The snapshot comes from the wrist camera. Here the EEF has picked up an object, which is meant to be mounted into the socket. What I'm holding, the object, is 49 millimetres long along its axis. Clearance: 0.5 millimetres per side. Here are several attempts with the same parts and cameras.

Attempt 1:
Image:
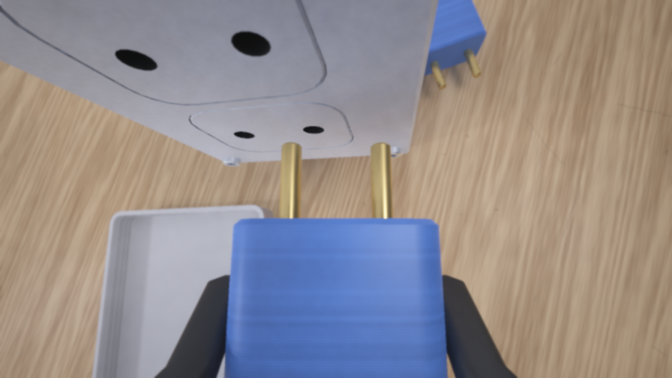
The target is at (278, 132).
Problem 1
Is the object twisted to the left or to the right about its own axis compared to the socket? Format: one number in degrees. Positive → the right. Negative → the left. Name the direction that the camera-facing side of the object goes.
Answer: 11
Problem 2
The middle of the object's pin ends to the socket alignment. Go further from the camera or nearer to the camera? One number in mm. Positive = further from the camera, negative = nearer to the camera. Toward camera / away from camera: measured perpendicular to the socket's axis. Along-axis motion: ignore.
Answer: 13
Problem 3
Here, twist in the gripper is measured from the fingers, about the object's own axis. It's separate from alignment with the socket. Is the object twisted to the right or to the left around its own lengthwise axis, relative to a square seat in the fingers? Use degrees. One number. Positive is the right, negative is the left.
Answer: 0
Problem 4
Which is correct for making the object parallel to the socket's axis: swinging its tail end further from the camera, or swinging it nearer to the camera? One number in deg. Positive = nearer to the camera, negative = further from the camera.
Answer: 0
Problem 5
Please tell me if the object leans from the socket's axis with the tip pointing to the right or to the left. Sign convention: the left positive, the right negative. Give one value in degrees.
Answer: 0
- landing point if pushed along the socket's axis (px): (336, 113)

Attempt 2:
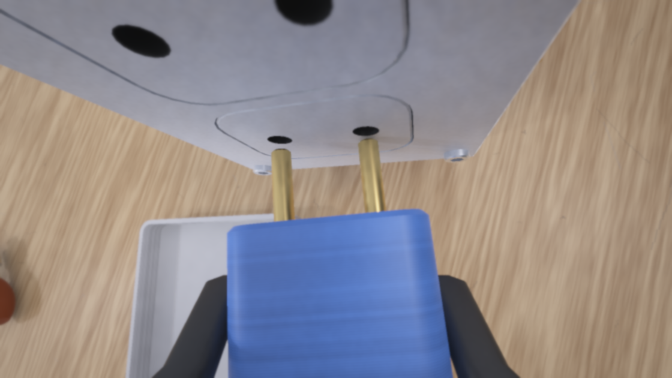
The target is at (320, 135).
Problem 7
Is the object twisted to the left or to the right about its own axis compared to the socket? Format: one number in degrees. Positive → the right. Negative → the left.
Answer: 10
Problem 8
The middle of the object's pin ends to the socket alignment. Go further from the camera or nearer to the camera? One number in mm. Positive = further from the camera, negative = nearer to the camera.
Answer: -2
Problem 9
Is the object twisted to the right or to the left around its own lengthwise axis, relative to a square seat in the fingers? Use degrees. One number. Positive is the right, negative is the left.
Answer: -5
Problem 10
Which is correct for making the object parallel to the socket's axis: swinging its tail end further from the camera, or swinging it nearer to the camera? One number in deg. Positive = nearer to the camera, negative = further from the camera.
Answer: -2
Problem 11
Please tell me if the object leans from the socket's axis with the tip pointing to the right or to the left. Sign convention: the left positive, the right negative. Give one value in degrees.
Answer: 5
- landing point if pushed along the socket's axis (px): (323, 139)

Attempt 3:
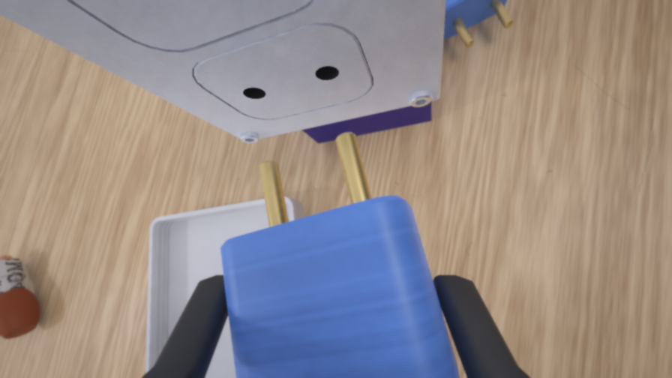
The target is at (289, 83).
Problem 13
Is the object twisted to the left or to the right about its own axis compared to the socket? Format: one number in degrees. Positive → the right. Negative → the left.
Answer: 0
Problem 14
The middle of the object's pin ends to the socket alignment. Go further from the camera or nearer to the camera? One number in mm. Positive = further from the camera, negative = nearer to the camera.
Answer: 1
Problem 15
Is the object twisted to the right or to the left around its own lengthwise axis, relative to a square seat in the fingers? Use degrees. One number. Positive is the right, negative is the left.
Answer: -19
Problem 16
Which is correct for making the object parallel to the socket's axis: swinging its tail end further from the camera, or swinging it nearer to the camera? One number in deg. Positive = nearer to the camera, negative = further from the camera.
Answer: -3
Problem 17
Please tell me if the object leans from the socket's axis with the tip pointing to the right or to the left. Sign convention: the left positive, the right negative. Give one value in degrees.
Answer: 8
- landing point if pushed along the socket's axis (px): (300, 81)

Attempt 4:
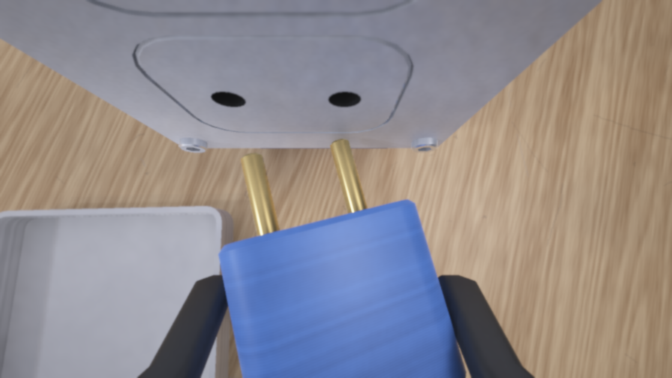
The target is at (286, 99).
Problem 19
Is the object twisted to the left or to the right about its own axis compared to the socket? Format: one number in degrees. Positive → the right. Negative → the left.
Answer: 16
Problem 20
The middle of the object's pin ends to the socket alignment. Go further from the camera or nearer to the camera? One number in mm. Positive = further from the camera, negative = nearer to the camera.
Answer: -14
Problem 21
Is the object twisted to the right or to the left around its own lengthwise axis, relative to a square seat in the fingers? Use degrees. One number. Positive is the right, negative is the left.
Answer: 16
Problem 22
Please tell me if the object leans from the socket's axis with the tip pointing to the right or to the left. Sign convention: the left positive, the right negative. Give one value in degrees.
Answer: 15
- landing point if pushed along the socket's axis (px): (297, 131)

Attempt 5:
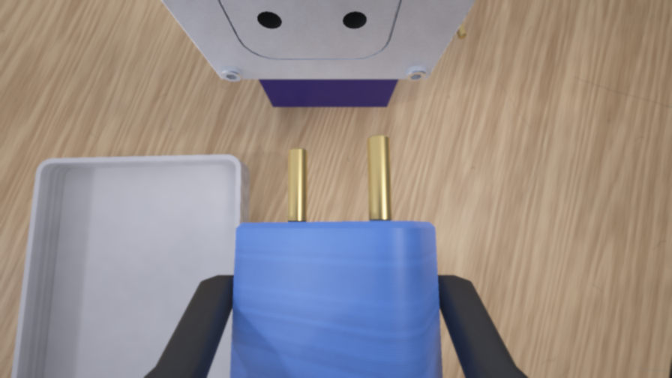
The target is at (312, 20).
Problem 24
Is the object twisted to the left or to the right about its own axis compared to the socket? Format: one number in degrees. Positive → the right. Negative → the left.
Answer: -28
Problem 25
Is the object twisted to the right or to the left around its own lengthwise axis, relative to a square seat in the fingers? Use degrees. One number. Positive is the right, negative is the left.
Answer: -28
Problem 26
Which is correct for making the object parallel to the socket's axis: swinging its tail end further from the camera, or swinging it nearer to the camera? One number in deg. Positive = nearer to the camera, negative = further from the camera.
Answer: 0
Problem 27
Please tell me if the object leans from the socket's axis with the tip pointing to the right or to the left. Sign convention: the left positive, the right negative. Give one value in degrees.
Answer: 0
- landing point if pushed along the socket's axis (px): (335, 21)

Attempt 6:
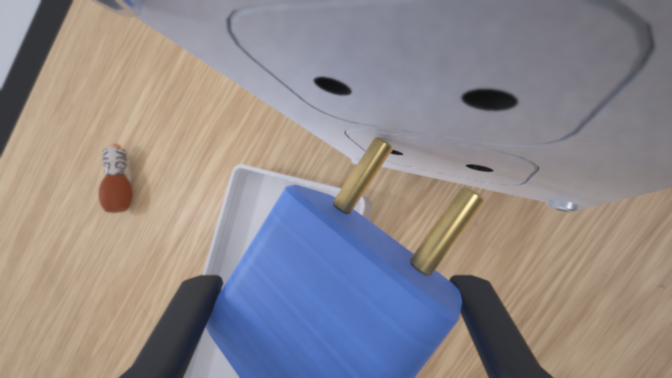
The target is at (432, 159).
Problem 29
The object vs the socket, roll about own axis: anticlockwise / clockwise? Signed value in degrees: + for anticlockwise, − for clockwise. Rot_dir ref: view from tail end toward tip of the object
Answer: 1
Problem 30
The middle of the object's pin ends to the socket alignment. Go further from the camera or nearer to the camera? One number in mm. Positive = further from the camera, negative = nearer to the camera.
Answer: 11
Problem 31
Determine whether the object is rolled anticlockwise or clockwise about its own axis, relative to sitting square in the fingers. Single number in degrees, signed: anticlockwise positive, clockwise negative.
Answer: 31
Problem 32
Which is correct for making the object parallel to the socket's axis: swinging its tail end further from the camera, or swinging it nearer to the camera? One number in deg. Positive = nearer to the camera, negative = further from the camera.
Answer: 4
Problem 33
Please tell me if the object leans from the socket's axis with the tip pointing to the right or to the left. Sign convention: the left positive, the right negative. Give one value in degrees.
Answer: -18
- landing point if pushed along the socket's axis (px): (431, 145)

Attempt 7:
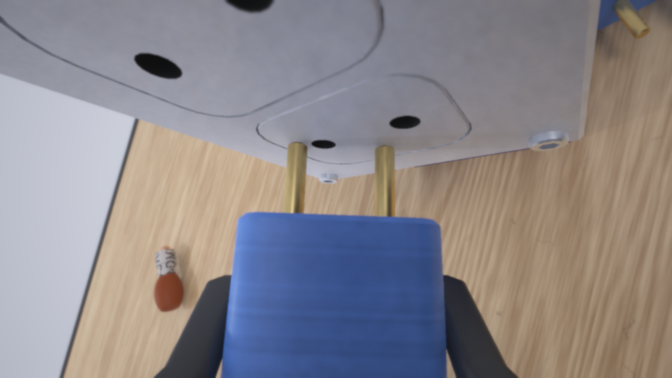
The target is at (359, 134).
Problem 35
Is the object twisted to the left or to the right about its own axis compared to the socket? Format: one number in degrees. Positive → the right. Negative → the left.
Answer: 39
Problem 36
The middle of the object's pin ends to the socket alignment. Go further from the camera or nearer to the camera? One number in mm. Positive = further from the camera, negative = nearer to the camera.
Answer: -6
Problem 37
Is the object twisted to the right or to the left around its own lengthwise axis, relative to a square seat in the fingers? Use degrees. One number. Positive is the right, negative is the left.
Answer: 1
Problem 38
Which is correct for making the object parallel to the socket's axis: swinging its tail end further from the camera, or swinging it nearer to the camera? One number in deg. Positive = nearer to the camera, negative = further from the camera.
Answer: 0
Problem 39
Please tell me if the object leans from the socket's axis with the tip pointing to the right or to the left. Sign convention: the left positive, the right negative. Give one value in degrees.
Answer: 0
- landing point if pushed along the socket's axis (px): (341, 145)

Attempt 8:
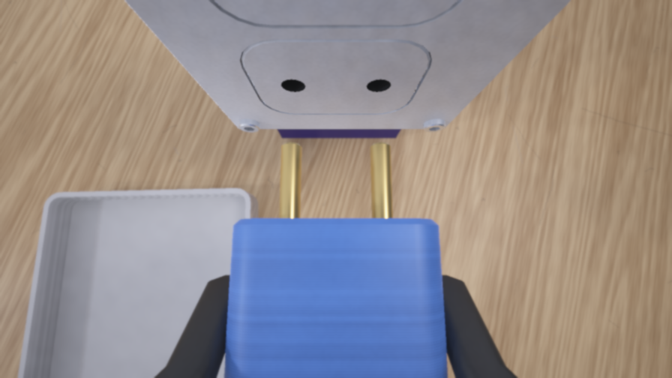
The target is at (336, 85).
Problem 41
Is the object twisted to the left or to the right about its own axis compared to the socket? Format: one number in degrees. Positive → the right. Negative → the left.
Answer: 0
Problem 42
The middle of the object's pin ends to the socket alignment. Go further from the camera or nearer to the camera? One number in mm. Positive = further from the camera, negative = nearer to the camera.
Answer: 0
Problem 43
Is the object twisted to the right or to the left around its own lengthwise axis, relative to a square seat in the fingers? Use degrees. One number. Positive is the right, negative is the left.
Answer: 0
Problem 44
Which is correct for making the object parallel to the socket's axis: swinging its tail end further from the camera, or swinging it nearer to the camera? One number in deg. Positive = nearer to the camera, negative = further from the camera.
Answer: 0
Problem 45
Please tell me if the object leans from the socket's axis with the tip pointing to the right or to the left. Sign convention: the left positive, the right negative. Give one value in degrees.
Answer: 0
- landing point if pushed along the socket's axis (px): (336, 85)
